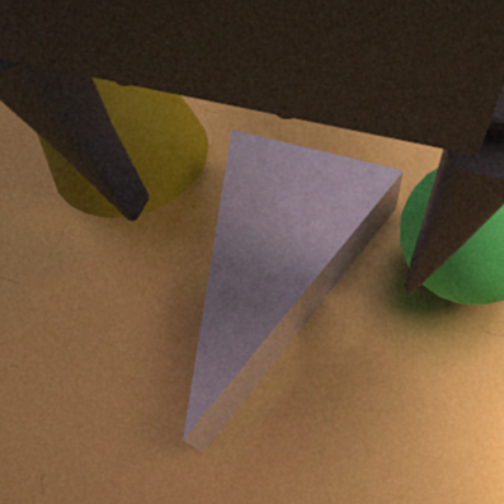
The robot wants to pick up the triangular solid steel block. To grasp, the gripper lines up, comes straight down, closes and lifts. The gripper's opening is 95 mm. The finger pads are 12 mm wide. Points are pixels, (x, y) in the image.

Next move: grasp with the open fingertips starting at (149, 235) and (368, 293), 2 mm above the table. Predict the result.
It's held firmly, and lifts cleanly.
